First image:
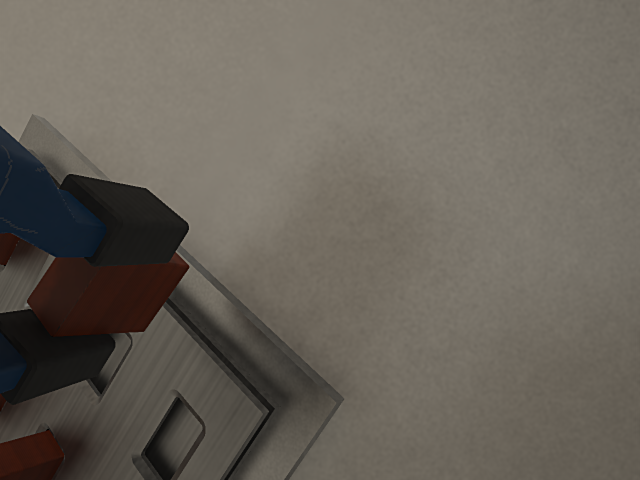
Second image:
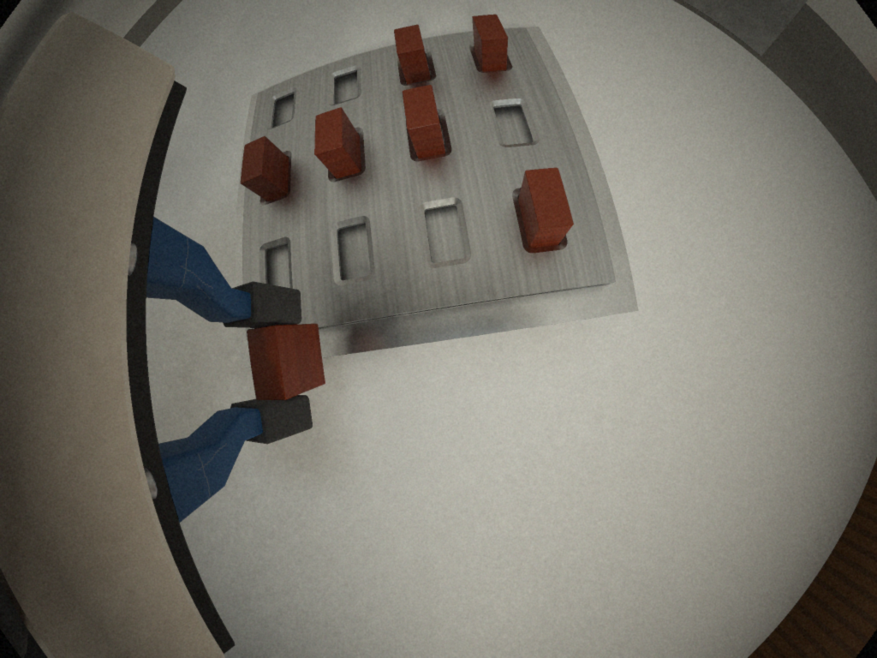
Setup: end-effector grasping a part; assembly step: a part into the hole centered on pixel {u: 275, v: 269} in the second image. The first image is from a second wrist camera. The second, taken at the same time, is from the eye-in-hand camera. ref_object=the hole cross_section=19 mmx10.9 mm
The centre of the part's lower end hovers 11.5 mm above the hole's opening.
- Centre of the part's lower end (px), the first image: (153, 285)
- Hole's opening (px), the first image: (167, 443)
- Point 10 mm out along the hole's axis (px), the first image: (131, 457)
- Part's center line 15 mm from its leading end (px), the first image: (95, 281)
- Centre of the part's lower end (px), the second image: (307, 355)
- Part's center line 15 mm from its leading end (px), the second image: (278, 361)
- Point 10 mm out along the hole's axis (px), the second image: (259, 263)
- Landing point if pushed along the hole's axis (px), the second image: (324, 354)
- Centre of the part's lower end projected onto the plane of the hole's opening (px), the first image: (191, 287)
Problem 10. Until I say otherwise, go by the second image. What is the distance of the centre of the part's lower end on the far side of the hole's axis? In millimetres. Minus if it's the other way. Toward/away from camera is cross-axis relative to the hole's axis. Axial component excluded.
-27
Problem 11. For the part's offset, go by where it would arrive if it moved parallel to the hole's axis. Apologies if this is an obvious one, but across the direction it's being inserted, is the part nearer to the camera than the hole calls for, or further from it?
nearer
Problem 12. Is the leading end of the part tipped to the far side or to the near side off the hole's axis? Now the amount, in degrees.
1 degree to the near side
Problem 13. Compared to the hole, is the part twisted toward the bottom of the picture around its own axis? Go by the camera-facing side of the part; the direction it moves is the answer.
Yes
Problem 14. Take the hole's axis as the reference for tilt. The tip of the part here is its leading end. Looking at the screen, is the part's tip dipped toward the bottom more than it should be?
No
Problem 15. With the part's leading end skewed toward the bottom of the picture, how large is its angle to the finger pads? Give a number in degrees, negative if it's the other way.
-4
